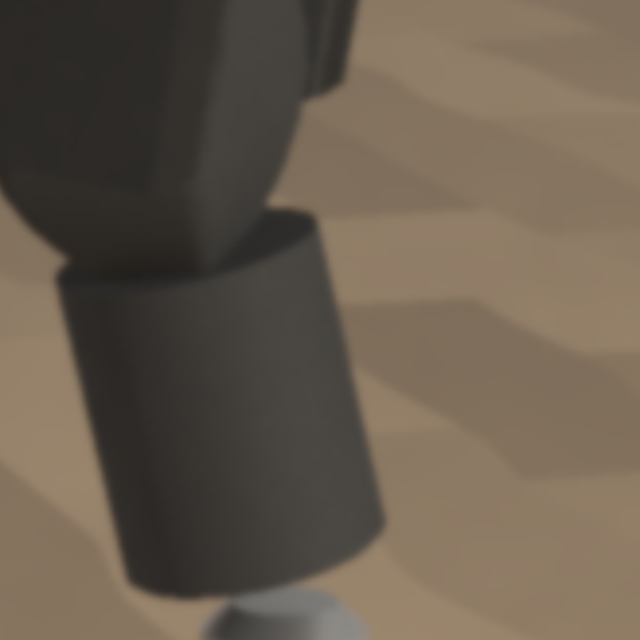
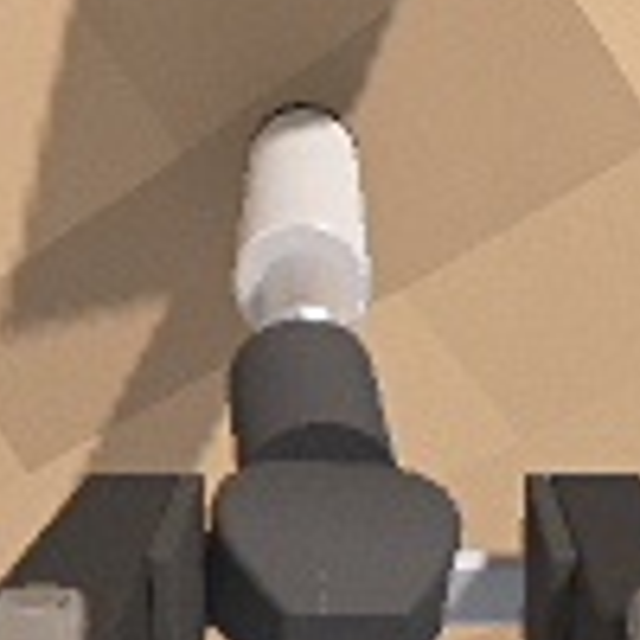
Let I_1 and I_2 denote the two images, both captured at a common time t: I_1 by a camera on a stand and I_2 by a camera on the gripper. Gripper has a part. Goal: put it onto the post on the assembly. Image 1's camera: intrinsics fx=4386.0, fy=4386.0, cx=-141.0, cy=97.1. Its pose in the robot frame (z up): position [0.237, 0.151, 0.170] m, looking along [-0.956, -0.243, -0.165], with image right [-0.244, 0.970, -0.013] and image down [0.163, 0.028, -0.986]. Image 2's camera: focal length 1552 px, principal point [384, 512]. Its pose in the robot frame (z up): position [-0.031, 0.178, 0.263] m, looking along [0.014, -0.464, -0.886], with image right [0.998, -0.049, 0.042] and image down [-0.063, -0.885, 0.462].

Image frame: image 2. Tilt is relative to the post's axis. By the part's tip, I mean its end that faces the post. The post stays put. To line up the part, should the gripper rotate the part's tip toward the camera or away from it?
Rotate the tip 11.6° away from the camera.
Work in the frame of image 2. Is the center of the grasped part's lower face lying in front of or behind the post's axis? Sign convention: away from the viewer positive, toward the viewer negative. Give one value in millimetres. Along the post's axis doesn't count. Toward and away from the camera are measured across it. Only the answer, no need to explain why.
1.8
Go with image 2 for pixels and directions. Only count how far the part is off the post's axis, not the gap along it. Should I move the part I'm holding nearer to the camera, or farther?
I should move it nearer.
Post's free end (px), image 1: [283, 600]
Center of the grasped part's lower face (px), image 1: [255, 551]
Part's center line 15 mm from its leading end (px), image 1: [205, 333]
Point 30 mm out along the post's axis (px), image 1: [285, 145]
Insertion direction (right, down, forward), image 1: [0.01, 0.99, 0.16]
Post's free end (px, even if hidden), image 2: [300, 354]
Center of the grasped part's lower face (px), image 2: [300, 379]
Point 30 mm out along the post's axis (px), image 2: [298, 464]
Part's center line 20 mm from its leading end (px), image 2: [318, 483]
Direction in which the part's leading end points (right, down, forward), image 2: [-0.14, -0.63, 0.77]
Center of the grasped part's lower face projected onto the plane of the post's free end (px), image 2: [300, 369]
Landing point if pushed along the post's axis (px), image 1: [255, 598]
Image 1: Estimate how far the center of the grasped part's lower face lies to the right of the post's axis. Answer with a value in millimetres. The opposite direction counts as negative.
-1.8
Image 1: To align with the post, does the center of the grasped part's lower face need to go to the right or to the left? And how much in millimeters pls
1.8 mm right
